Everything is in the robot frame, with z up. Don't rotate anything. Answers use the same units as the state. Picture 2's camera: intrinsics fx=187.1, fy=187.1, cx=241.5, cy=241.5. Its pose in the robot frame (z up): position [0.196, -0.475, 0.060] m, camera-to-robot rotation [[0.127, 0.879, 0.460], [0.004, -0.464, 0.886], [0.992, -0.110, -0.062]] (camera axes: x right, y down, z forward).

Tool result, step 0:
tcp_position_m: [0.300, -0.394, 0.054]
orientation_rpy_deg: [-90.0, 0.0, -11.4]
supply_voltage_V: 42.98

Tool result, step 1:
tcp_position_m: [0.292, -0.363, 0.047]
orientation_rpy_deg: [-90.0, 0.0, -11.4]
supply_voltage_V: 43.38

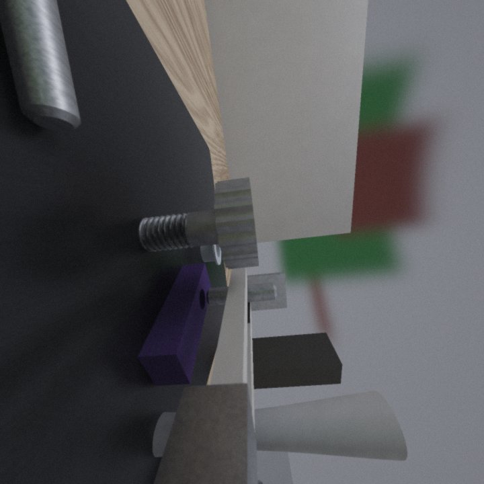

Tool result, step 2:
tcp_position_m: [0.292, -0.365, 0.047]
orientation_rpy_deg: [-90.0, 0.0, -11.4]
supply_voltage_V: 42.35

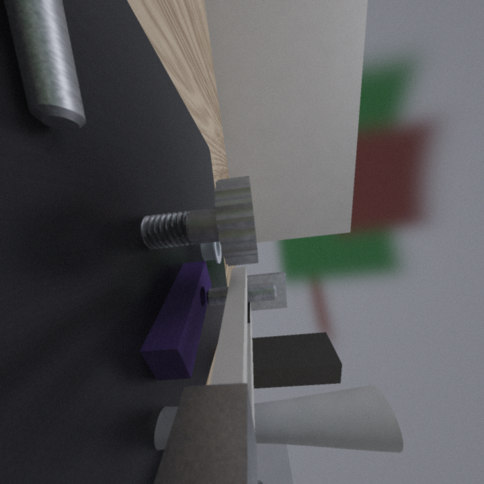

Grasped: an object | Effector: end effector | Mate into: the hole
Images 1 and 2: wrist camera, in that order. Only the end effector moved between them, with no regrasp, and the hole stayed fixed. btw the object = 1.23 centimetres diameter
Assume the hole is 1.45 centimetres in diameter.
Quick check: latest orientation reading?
[-90.0, 0.0, -11.4]
